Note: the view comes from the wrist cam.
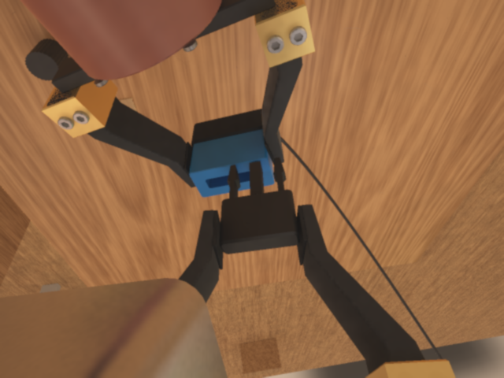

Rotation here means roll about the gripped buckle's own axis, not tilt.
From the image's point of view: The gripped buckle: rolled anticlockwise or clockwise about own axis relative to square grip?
Anticlockwise
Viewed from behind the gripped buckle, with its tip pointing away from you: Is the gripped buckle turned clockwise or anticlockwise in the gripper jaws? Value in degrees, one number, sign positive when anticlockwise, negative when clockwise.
9
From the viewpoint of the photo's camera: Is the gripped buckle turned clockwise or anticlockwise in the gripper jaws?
Anticlockwise
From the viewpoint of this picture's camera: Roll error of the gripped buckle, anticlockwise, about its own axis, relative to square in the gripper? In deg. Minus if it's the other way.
9
